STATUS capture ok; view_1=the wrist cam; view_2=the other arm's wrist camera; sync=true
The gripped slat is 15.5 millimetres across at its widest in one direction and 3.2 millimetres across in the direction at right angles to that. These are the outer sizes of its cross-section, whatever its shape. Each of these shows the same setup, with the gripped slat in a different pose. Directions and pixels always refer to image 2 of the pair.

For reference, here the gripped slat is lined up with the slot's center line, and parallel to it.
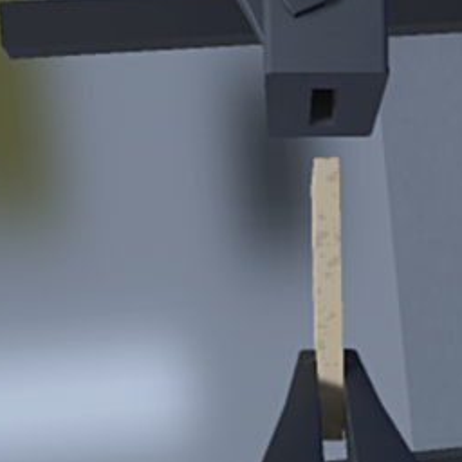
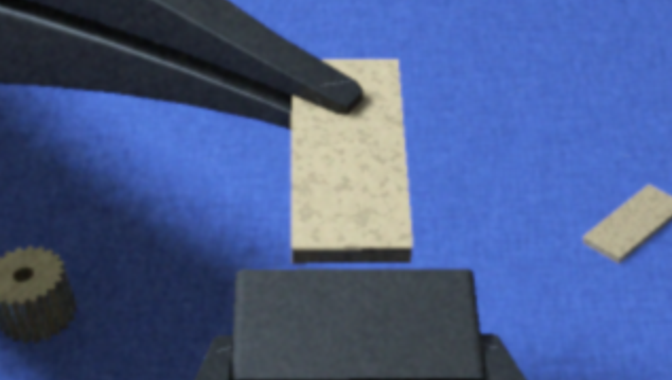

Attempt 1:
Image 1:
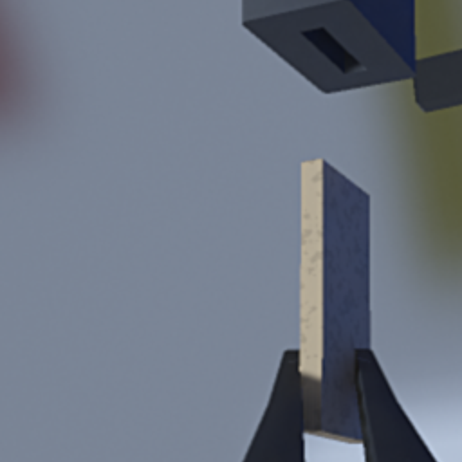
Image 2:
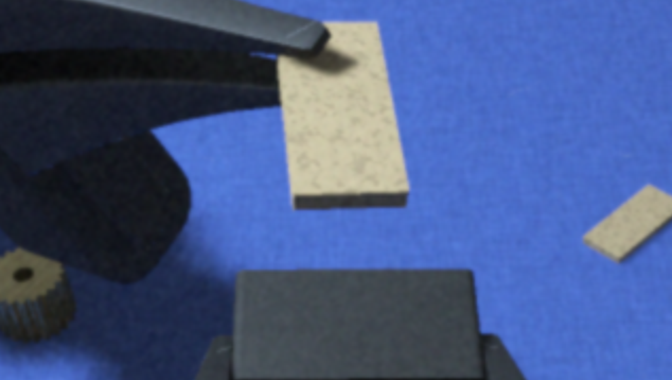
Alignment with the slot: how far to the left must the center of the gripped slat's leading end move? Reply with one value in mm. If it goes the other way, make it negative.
0.2
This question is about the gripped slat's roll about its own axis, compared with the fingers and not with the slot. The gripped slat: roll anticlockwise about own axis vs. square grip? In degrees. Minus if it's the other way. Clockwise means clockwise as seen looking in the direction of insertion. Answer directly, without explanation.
28.9
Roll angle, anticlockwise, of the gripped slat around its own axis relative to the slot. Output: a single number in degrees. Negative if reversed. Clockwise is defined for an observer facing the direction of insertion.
2.5
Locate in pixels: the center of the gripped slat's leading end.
(350, 201)
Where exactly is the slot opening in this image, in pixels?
(353, 311)
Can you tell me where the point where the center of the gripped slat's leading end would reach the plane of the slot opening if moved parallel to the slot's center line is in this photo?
(354, 311)
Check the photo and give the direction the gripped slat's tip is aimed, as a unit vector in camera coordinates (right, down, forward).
[0.09, 0.78, -0.61]
